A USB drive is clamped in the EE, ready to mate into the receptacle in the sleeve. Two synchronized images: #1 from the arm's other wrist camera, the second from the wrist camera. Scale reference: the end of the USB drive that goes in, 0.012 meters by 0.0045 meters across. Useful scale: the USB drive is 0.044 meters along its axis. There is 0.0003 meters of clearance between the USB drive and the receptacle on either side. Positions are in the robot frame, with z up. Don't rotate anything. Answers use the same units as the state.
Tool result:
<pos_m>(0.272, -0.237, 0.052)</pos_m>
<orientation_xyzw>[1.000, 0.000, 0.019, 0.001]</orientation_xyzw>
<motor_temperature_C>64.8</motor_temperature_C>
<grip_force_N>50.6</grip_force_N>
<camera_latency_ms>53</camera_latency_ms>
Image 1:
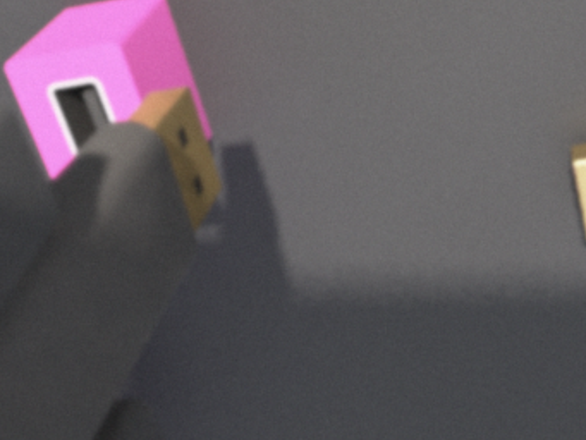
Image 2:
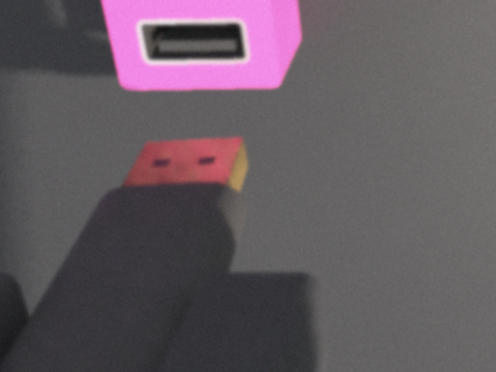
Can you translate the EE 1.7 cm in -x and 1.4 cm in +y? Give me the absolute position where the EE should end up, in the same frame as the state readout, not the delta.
(0.255, -0.223, 0.052)
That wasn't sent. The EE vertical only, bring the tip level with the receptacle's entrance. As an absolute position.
(0.272, -0.237, 0.046)
